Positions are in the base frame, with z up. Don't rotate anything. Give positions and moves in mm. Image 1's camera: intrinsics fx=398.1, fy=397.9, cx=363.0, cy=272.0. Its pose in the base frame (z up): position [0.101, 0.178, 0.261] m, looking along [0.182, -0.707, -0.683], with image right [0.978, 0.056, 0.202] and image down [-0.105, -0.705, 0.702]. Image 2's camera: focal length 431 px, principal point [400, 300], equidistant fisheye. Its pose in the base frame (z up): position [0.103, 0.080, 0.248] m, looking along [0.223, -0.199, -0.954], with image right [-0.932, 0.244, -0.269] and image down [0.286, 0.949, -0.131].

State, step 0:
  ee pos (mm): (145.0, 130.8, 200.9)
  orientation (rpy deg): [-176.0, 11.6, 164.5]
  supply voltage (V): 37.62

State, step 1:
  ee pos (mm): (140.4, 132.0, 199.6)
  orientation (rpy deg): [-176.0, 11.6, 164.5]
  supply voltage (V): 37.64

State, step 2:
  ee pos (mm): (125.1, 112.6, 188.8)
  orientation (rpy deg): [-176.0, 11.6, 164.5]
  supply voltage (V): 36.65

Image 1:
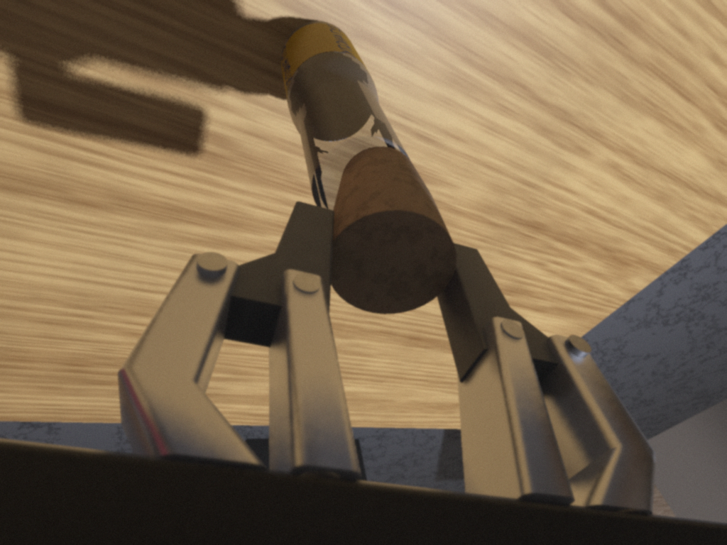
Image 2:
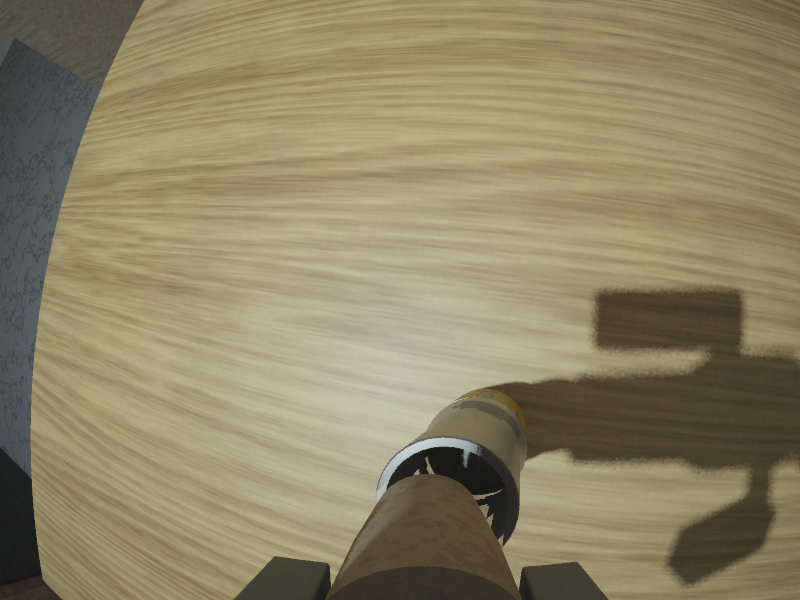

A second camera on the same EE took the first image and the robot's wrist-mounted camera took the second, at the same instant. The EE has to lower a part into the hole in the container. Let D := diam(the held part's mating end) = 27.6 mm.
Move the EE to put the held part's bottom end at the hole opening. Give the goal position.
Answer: (120.9, 110.4, 186.2)
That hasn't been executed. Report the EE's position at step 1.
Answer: (140.4, 132.0, 199.6)
